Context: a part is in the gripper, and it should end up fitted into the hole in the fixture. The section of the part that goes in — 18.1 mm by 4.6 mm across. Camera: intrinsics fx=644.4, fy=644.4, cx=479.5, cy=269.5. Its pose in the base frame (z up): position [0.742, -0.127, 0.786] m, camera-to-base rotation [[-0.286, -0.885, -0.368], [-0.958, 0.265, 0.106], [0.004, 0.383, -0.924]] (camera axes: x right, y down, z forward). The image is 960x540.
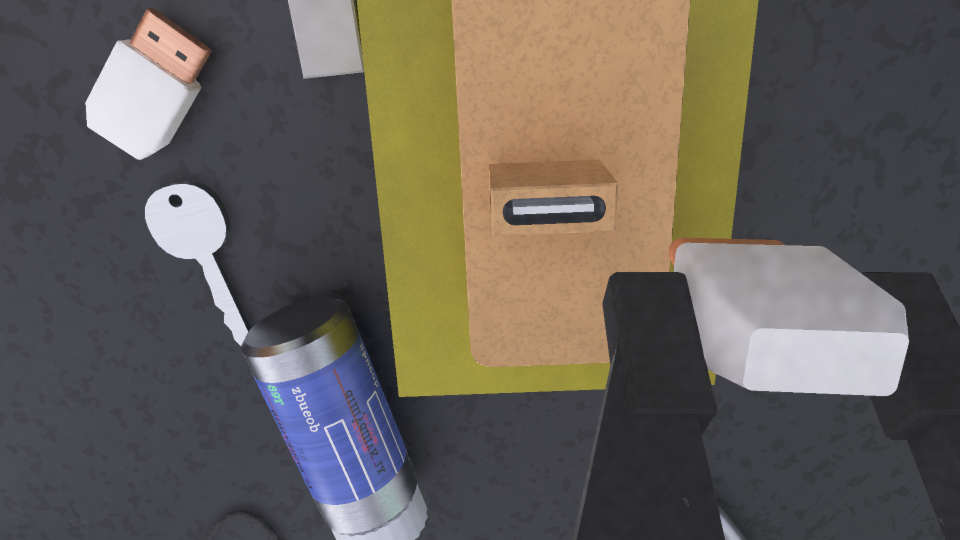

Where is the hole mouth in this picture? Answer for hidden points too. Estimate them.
(554, 210)
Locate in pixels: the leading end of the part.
(726, 252)
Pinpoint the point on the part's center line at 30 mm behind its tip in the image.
(799, 334)
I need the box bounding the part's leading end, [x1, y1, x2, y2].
[668, 237, 784, 267]
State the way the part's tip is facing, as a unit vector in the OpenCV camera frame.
[0.08, -0.34, 0.94]
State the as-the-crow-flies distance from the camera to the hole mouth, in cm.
11.6 cm
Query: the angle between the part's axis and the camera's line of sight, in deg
24 deg
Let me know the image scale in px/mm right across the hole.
5.6
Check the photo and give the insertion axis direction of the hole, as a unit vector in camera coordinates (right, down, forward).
[0.00, -0.38, 0.92]
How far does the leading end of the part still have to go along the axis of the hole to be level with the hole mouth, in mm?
15.0 mm
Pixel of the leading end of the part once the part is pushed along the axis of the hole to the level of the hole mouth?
(696, 222)
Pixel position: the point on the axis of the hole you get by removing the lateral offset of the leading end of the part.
(564, 239)
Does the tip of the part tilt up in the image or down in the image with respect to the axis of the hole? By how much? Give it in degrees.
Down, 2 deg
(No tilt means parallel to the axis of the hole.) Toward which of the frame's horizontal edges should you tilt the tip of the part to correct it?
Toward the top edge
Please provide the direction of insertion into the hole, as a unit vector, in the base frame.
[0.00, 0.00, -1.00]
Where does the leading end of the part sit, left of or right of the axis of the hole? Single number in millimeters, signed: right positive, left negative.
25.8
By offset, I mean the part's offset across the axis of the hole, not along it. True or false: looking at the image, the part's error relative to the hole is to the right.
True
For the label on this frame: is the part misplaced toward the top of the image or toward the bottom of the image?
Bottom
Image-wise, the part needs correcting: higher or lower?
Higher
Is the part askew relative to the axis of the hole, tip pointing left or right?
Right
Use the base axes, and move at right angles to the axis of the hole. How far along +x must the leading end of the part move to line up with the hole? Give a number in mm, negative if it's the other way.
9.5
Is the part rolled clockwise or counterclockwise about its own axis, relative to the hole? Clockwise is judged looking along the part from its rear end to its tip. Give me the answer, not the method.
Clockwise
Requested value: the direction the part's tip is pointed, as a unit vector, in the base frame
[-0.06, -0.07, -1.00]
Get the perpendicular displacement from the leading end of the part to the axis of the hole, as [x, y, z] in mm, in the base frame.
[9.5, 24.1, 0.0]
